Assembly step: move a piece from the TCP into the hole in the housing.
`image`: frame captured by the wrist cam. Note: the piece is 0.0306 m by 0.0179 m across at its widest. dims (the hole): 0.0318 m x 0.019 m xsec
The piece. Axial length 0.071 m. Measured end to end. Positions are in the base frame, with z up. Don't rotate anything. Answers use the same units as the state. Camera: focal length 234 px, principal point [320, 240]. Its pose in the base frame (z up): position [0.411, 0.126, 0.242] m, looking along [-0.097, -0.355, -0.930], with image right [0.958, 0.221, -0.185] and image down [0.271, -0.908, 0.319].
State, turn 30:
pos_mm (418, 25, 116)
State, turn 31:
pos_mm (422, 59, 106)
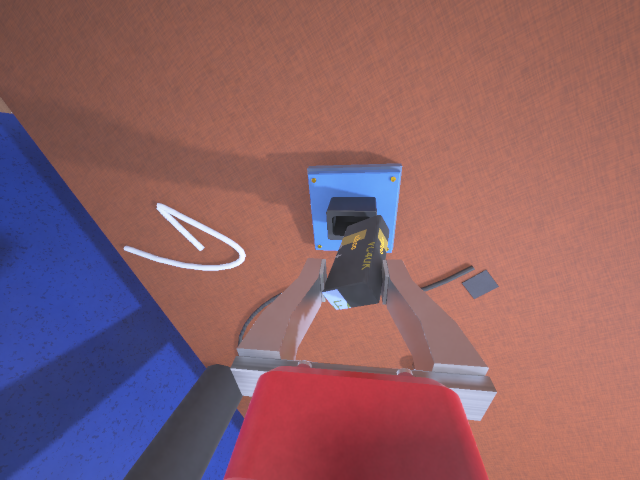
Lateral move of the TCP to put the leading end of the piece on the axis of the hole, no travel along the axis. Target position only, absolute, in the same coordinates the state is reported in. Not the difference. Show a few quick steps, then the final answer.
Now at (422, 59, 106)
Move by (-13, -5, 0)
x: 422 - 13 = 409
y: 59 - 5 = 54
z: 106 + 0 = 106
Answer: (409, 54, 106)
